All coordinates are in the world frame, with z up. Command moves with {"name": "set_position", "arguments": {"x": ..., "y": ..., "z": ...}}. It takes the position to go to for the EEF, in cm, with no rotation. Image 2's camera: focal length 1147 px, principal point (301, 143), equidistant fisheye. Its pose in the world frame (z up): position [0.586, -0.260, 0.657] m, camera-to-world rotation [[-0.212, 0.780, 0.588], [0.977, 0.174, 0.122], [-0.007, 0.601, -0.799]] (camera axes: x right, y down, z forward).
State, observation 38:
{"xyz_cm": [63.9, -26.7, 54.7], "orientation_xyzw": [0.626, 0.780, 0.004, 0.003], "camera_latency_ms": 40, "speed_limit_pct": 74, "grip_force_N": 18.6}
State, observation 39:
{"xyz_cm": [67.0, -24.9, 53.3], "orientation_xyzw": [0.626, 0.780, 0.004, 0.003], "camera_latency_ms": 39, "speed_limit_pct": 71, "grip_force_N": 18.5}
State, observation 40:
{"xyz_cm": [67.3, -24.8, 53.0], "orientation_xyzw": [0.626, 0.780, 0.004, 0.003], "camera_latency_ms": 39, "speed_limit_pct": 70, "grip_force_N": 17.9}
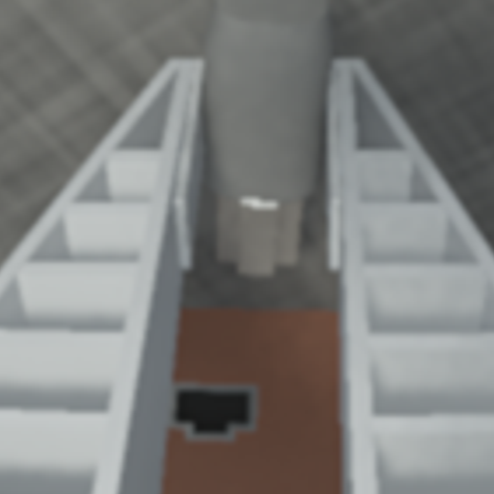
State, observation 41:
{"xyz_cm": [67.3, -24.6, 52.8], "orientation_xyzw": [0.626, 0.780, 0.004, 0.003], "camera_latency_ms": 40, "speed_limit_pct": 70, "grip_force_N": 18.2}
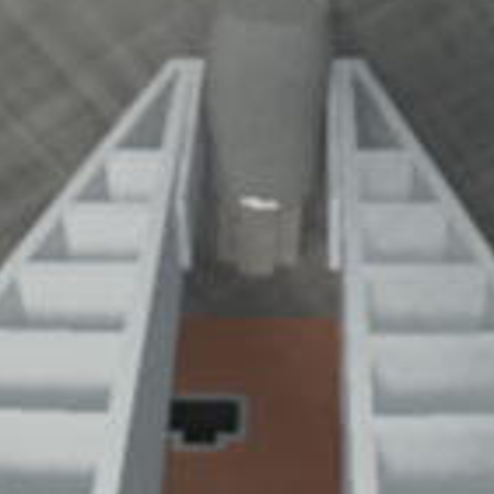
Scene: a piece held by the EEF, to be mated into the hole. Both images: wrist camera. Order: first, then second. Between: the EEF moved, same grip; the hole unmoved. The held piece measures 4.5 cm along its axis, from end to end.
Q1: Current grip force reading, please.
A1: 18.2 N
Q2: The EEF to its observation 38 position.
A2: {"name": "set_position", "arguments": {"x": 63.9, "y": -26.7, "z": 54.7}}
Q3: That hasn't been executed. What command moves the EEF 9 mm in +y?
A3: {"name": "set_position", "arguments": {"x": 67.3, "y": -23.7, "z": 52.8}}
